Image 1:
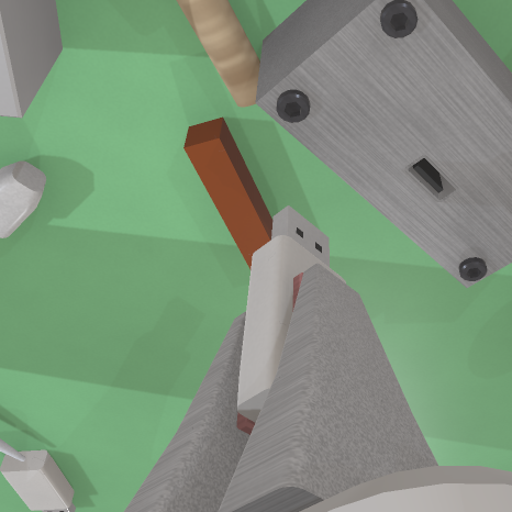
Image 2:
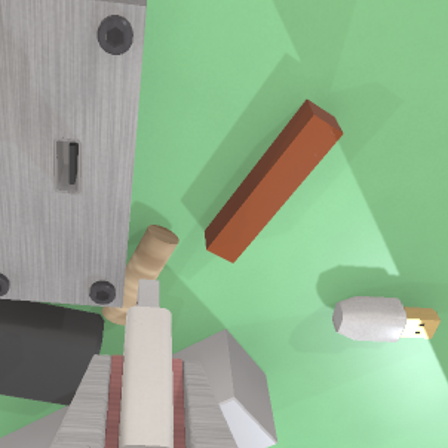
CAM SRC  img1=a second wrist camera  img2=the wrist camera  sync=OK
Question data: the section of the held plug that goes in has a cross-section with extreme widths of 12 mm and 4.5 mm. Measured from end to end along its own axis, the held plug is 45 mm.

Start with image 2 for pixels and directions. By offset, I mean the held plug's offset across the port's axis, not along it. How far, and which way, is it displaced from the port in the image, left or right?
20.9 mm right
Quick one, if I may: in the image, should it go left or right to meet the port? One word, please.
left
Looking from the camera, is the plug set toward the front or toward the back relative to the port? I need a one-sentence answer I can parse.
It is set toward the back.
